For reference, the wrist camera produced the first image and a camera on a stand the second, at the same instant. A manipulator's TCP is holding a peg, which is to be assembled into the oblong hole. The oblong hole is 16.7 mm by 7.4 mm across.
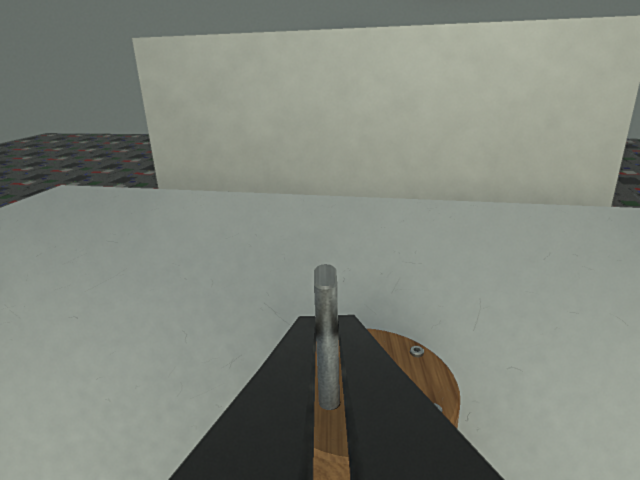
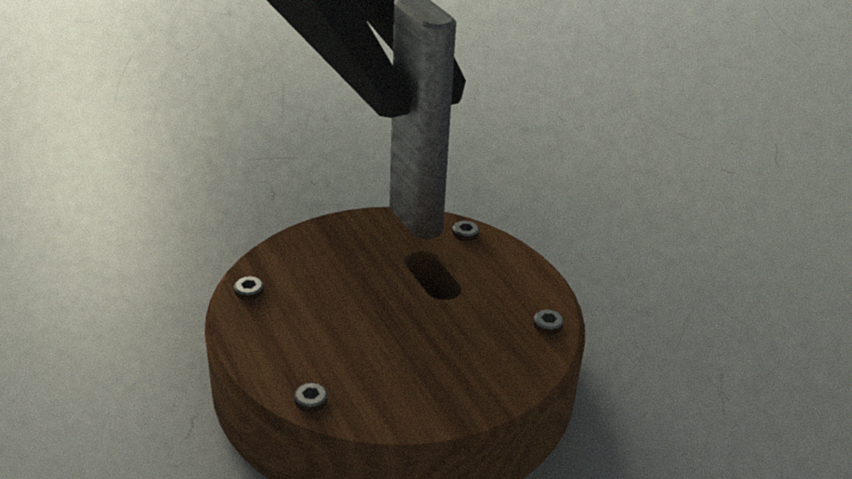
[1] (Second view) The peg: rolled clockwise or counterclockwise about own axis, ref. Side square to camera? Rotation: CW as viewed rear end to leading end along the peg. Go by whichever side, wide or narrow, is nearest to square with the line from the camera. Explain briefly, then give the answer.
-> Across its leading end, its midline runs from [403, 222] to [427, 216]
Square to the camera, that would run from [402, 219] to [429, 220]
So it's rolled about 29° counterclockwise
So: Counterclockwise

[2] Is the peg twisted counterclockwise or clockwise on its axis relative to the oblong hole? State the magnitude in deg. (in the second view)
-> 1° counterclockwise

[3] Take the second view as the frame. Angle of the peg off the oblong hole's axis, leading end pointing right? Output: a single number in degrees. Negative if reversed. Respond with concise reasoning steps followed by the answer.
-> Leading end at [415, 219]
30 mm back along its center line: [421, 94]
If it were straight, that would be at [421, 94]
The difference has a component of 0.0 px left
At about 5.09 px/mm, that's 0.0 / 5.09 = 0.0 mm
Its rear end leans asin(0.0 / 30) = 0° that way
So: 0

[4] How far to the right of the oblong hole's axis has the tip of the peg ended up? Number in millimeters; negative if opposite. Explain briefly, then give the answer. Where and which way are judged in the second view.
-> Leading end at [415, 219], oblong hole at [433, 274]
Gap along the axis ≈ 8.0 mm
Pushed straight in, it lands at [414, 249]
Its miss has a component of 20.1 px left
Scale that way ≈ 4.64 px/mm
Offset = 20.1 / 4.64 = 4.3 mm
So: -4.3

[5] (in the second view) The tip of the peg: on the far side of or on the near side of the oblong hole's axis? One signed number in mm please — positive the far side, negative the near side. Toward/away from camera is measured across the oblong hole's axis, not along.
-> 8.6

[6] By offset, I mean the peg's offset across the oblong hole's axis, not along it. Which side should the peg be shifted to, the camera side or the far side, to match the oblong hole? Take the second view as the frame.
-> The camera side, 8.6 mm.
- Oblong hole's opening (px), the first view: [330, 393]
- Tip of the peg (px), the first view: [328, 394]
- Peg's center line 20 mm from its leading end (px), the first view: [327, 347]
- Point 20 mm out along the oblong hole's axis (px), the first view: [329, 349]
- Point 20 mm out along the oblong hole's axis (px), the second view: [438, 195]
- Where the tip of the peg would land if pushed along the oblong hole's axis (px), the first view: [329, 411]
